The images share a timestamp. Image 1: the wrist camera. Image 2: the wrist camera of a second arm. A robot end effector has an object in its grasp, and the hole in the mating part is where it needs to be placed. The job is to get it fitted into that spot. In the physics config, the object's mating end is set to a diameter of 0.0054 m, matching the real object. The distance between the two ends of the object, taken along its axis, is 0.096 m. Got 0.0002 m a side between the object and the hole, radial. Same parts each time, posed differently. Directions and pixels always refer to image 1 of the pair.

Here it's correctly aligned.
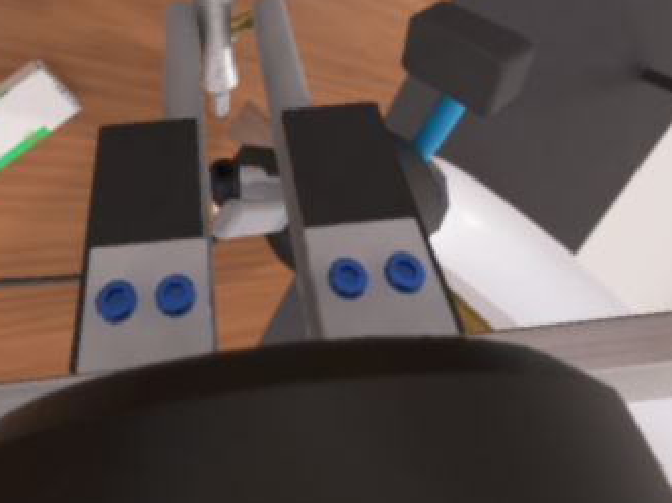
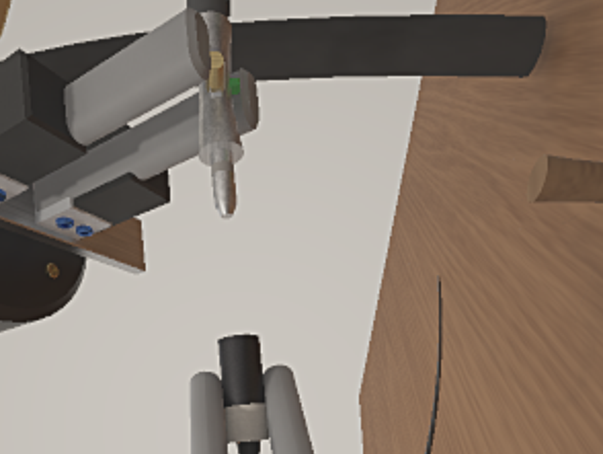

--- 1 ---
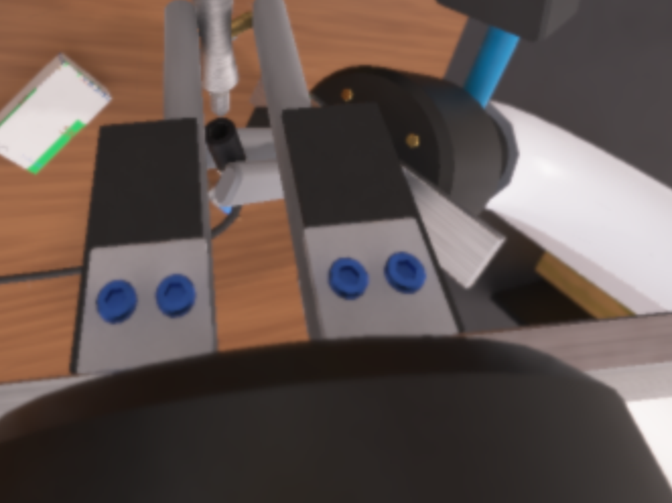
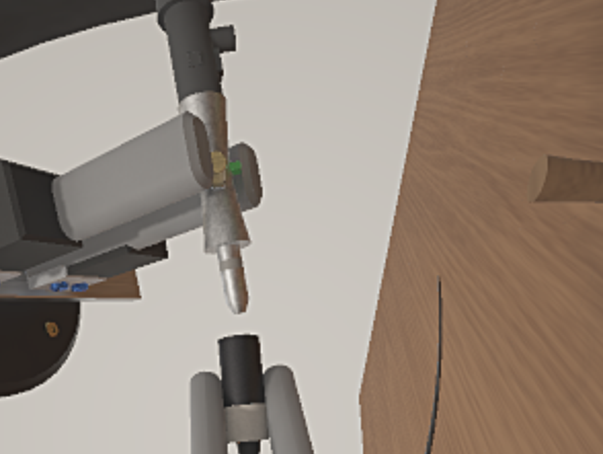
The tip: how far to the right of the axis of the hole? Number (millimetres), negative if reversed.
2.3
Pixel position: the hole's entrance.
[219, 131]
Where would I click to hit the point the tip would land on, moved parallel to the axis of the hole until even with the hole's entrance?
[224, 124]

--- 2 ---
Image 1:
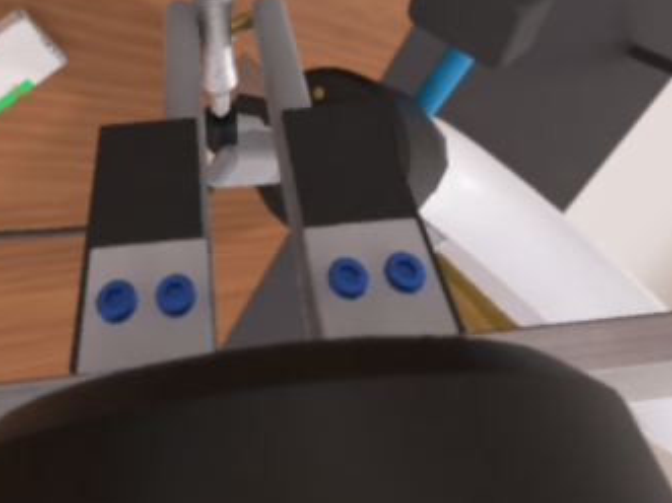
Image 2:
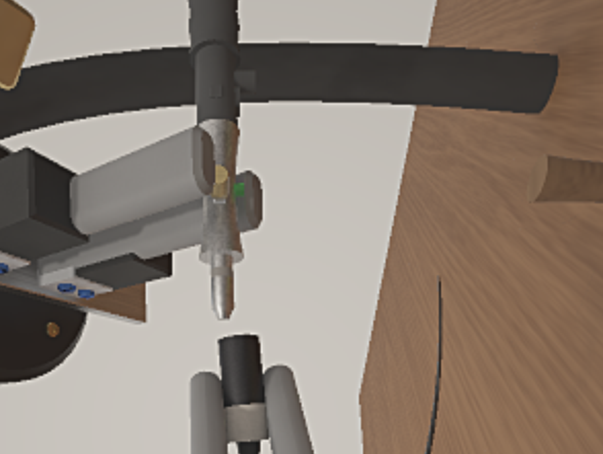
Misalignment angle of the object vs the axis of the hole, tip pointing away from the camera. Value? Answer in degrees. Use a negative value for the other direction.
-3
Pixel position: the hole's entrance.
[220, 113]
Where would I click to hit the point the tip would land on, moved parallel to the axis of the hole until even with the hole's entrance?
[221, 124]

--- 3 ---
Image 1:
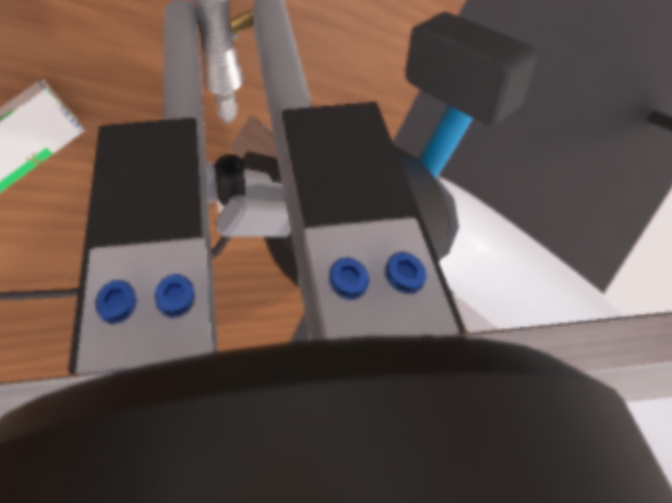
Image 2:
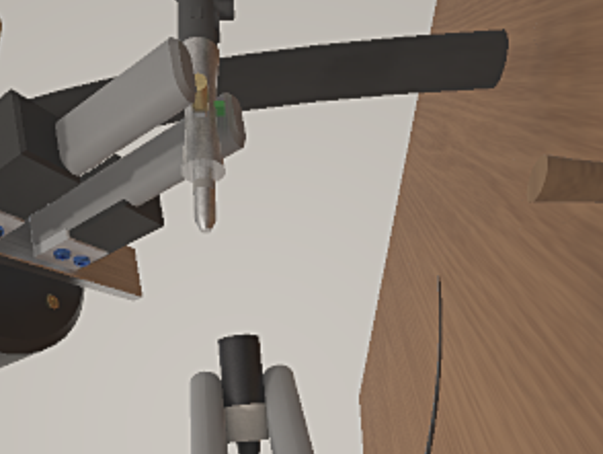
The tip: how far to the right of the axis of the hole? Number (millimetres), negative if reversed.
0.4
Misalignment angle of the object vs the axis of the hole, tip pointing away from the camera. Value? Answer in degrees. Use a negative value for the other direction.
-1
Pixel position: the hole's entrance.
[229, 165]
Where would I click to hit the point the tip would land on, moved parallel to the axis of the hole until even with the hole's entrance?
[231, 180]

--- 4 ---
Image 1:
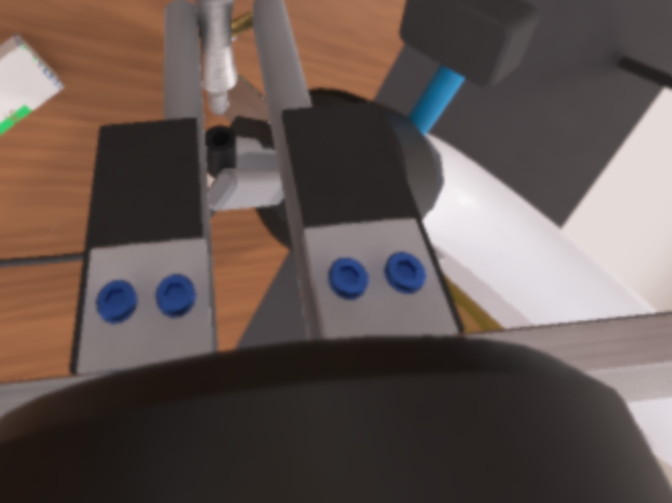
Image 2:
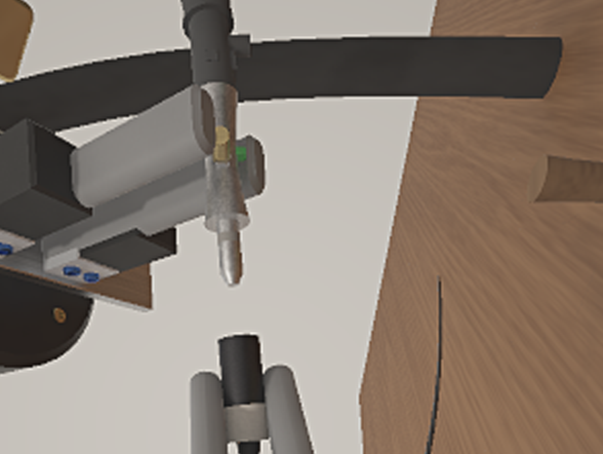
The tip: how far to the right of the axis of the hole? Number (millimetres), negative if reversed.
0.0
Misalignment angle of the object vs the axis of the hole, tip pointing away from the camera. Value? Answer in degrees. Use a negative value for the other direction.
0
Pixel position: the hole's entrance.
[219, 137]
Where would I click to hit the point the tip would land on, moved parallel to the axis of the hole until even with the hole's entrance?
[219, 138]
